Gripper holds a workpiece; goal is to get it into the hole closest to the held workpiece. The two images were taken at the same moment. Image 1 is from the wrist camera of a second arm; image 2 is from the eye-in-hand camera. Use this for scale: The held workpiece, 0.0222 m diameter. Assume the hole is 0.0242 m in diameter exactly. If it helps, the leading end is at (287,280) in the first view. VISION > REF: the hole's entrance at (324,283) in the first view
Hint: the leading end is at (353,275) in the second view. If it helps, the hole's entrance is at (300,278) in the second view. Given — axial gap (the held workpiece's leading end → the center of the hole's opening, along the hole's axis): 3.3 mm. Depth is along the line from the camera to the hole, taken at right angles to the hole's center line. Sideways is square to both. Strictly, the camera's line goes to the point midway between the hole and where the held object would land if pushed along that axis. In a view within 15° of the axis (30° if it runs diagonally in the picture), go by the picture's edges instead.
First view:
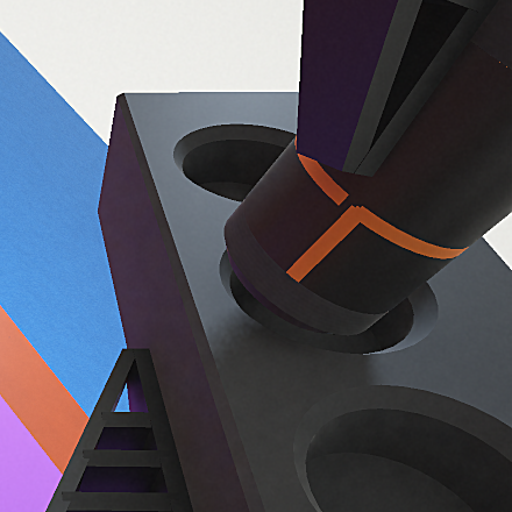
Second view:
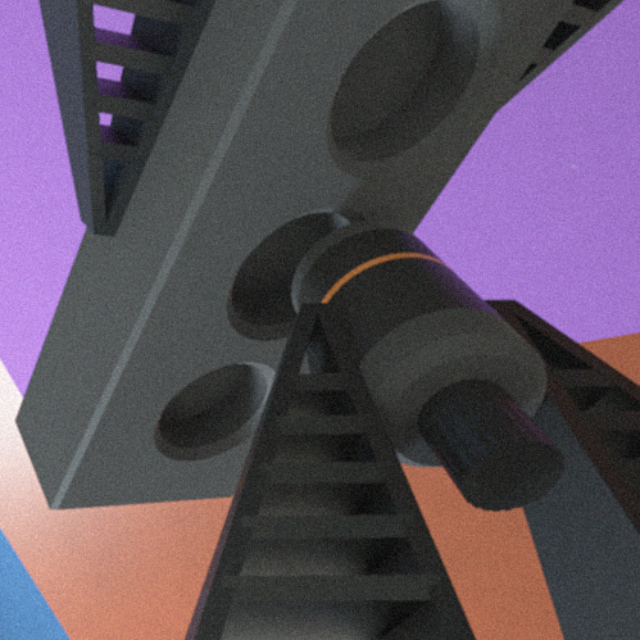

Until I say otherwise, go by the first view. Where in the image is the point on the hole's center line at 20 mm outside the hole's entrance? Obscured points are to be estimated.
(394,145)
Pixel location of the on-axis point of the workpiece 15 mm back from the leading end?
(380,187)
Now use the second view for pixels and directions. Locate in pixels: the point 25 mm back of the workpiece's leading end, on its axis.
(415,353)
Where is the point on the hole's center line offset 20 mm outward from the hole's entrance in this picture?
(371,352)
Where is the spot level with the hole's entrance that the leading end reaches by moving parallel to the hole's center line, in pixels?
(342,264)
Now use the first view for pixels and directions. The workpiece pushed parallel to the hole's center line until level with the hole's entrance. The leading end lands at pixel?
(278,299)
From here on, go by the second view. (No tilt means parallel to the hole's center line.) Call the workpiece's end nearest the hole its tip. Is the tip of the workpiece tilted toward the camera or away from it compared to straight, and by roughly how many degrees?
Away from the camera, 20°
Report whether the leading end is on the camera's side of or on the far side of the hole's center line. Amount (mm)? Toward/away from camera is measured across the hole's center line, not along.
4.9 mm to the far side
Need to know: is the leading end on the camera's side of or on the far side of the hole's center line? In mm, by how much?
4.9 mm to the far side
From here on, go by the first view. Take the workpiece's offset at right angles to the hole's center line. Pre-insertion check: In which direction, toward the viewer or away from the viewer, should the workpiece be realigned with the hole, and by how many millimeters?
Away from the viewer, 6.9 mm
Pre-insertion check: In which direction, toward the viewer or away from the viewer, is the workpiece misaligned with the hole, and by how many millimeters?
Toward the viewer, 6.9 mm
